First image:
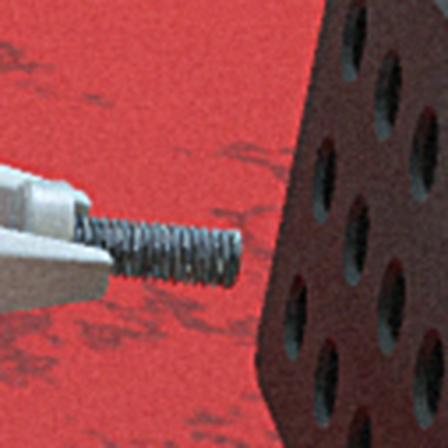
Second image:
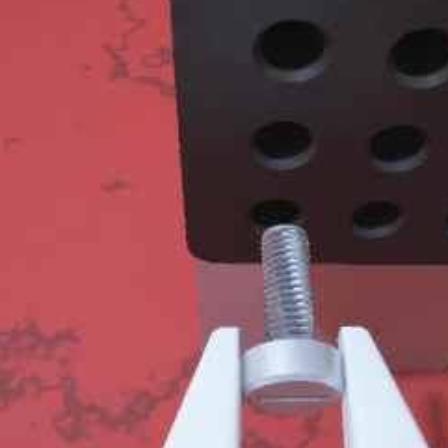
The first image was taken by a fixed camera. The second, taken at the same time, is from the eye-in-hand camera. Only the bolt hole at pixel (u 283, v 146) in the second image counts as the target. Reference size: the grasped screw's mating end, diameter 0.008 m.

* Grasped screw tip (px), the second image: (284, 237)
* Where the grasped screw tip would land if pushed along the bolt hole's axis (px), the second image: (282, 193)
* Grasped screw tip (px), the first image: (234, 260)
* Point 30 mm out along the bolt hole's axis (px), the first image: (91, 154)
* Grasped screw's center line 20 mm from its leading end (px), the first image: (80, 244)
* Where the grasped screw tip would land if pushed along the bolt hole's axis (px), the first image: (307, 267)
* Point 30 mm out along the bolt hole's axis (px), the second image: (293, 311)
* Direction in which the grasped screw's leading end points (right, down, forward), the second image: [0.00, -0.83, 0.55]

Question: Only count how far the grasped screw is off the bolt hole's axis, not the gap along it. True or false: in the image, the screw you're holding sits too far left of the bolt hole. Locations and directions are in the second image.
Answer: True

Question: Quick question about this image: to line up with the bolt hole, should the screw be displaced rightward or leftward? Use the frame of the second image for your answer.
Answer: It should be displaced rightward.
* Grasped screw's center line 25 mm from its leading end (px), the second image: (291, 377)

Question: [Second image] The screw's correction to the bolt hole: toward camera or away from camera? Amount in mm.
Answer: Toward camera, 11.9 mm.

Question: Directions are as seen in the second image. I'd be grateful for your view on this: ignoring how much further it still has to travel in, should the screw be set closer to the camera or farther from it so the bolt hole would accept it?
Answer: closer
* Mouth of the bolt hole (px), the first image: (324, 179)
